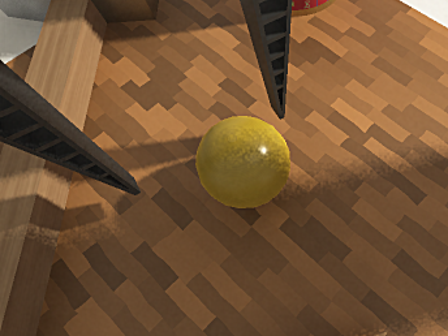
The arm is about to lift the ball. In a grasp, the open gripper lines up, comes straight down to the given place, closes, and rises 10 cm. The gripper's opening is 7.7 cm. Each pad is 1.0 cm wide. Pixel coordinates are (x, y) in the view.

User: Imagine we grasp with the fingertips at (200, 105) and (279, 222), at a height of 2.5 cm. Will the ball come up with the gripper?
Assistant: Yes.
